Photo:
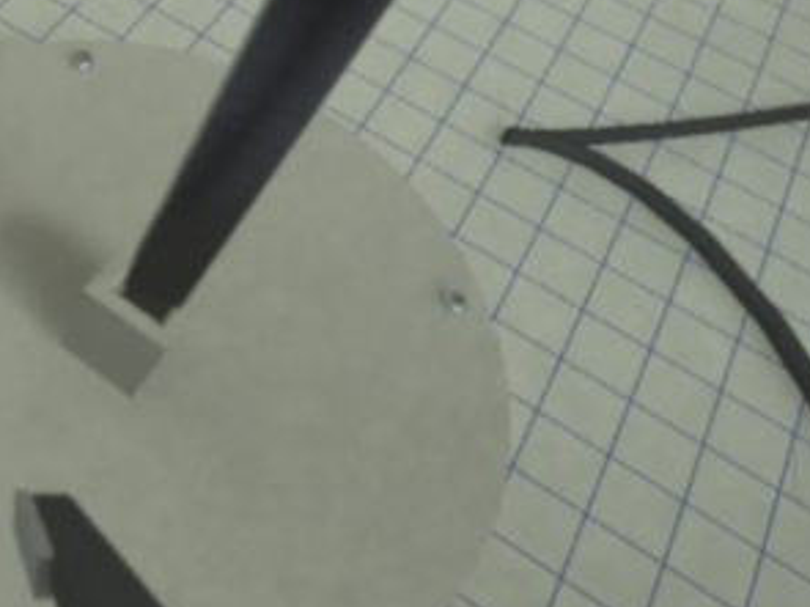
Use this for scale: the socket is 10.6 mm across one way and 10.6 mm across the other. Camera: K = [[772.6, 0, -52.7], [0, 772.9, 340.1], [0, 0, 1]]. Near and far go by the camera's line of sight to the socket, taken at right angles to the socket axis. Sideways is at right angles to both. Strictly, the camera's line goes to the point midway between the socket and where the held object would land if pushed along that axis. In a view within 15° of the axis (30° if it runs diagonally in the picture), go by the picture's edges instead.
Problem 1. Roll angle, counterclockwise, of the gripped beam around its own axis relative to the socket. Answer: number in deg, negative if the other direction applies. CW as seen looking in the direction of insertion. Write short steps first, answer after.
Across its leading end, its midline runs from (131, 261) to (190, 285)
Matched to the socket, that would run from (134, 255) to (187, 291)
So it's rolled about 16° counterclockwise
Final answer: 16
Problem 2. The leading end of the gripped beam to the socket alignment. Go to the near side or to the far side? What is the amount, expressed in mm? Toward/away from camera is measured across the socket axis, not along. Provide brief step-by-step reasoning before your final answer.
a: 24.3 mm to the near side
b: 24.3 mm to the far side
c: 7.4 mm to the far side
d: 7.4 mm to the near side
Leading end at (160, 273), socket at (153, 286)
Gap along the axis ≈ 14.9 mm
Pushed straight in, it lands at (134, 315)
Its miss has a component of 35.1 px to the near side
Scale that way ≈ 4.75 px/mm
Offset = 35.1 / 4.75 = 7.4 mm
Final answer: c
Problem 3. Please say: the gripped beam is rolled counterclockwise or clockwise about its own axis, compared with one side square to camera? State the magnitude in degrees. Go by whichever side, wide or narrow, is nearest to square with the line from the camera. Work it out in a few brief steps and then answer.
Across its leading end, its midline runs from (131, 261) to (190, 285)
Square to the camera, that would run from (132, 258) to (188, 288)
So it's rolled about 8° counterclockwise
Final answer: Counterclockwise, 8 degrees
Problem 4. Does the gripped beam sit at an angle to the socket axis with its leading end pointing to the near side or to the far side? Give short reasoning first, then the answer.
Leading end at (160, 273)
30 mm back along its center line: (236, 145)
If it were straight, that would be at (235, 152)
The difference has a component of 6.1 px to the far side
At about 6.08 px/mm, that's 6.1 / 6.08 = 1.0 mm
Its back end leans asin(1.0 / 30) = 2° that way, so its leading end points to the near side
Final answer: Near side
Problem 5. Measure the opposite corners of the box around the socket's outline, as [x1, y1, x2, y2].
[113, 250, 193, 323]
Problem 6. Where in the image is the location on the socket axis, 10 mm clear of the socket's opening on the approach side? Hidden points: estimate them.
(171, 257)
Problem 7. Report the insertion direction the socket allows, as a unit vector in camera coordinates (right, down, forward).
[-0.06, 0.43, 0.90]
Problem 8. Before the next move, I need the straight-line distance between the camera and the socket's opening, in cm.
14.5 cm
